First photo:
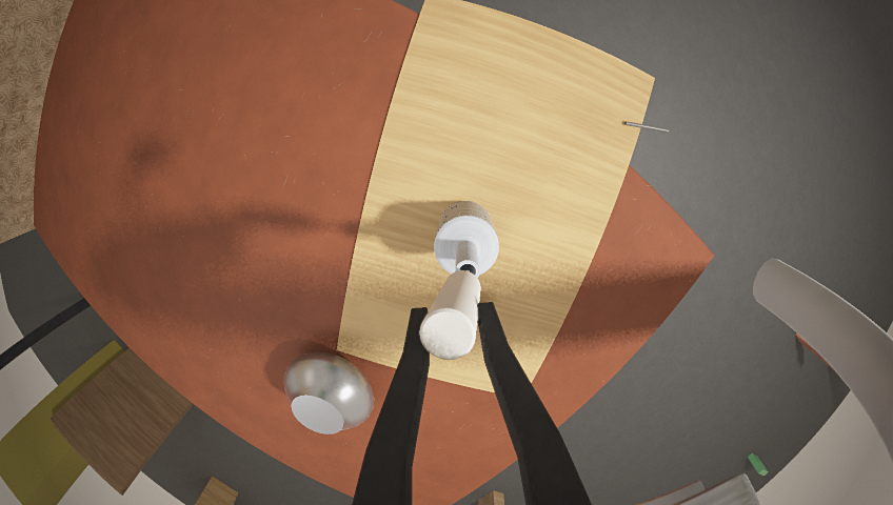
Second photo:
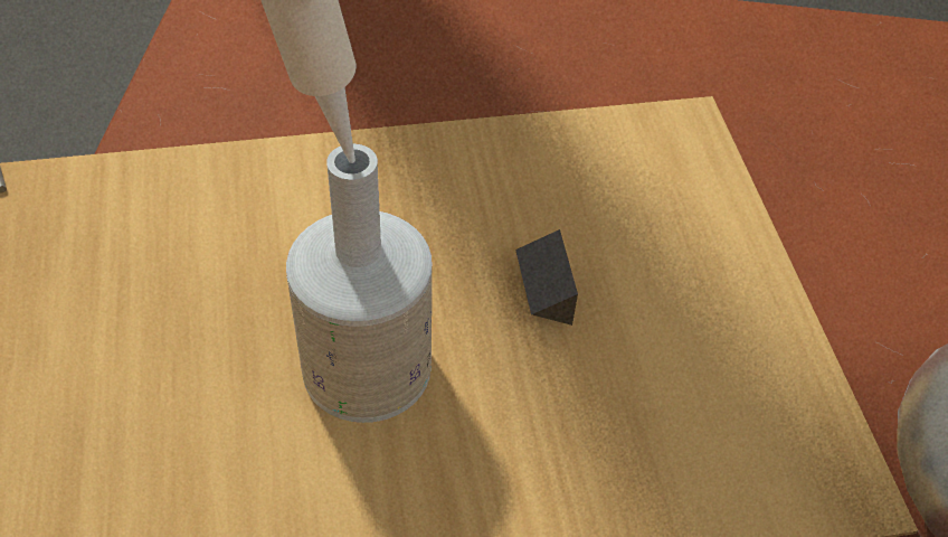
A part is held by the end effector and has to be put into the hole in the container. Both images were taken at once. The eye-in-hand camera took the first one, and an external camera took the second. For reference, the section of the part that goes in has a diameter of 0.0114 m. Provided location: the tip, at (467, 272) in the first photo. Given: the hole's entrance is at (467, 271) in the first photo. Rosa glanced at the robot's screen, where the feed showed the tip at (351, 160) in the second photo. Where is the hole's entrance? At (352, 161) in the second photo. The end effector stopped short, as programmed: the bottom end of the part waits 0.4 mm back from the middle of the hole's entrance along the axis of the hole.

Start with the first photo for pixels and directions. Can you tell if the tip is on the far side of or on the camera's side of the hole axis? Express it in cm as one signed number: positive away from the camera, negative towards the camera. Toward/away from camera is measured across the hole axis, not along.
0.00

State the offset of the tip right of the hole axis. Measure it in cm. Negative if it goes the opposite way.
0.01

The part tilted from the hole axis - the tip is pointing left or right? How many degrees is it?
right, 4 degrees

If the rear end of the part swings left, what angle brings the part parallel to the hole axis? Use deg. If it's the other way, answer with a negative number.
-4

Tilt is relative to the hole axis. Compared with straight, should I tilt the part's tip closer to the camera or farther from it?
Closer to the camera.

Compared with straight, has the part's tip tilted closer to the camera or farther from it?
Farther from the camera.

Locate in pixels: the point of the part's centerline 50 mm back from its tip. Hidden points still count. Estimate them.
(461, 290)

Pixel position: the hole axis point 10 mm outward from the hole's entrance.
(467, 277)

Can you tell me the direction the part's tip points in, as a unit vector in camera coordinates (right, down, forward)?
[0.11, -0.13, 0.99]

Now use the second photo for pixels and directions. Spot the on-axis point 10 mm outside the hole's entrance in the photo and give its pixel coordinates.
(350, 139)

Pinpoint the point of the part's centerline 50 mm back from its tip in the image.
(319, 60)

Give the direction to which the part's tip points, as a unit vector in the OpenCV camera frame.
[0.09, 0.51, 0.86]

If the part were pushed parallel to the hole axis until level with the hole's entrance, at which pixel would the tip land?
(351, 161)

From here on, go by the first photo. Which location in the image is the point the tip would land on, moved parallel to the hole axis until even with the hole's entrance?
(467, 271)

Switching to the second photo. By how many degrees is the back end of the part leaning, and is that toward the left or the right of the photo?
9°, toward the left.
